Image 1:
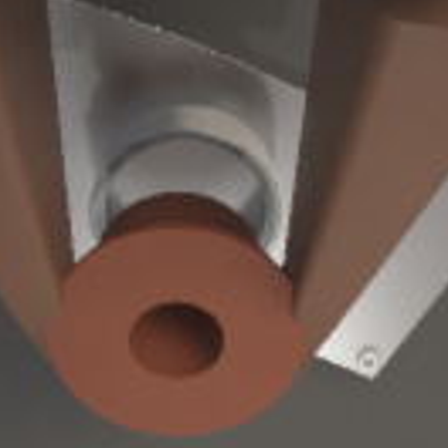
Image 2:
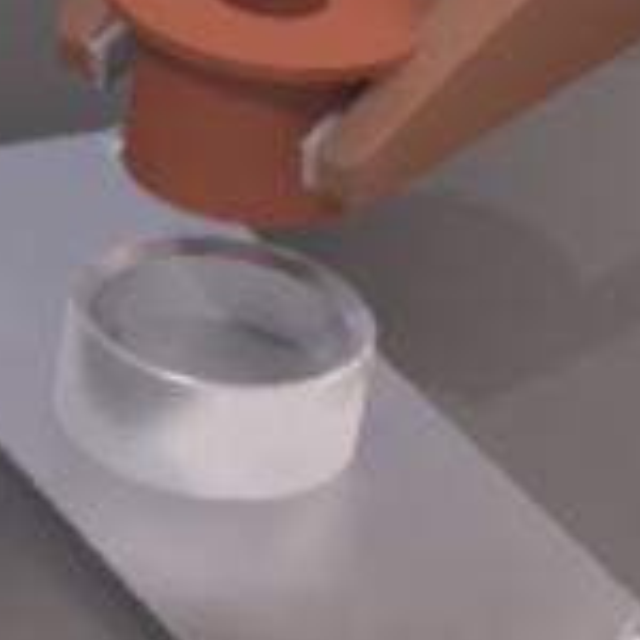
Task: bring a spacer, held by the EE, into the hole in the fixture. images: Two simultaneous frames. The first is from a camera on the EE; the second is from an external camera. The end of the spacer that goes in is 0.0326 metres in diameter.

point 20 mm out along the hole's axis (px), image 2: [244, 181]
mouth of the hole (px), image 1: [185, 217]
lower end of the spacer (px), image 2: [239, 167]
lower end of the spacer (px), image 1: [178, 264]
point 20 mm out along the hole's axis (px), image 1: [185, 261]
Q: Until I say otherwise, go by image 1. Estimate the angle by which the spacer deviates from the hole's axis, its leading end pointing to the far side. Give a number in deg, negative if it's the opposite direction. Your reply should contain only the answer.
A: 0
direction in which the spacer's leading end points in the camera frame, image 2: [-0.12, 0.85, 0.51]
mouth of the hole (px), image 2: [223, 308]
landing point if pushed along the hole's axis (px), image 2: [216, 304]
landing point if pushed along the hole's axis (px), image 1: [180, 217]
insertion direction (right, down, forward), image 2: [-0.12, 0.85, 0.52]
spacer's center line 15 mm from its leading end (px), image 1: [177, 305]
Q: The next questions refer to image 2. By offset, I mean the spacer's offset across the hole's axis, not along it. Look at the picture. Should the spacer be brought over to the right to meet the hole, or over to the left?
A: right
